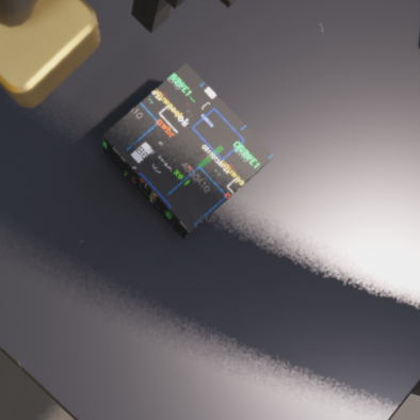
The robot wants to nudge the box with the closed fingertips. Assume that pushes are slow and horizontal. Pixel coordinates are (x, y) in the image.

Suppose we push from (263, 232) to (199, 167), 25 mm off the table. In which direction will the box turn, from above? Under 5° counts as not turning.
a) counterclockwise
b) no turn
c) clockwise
b
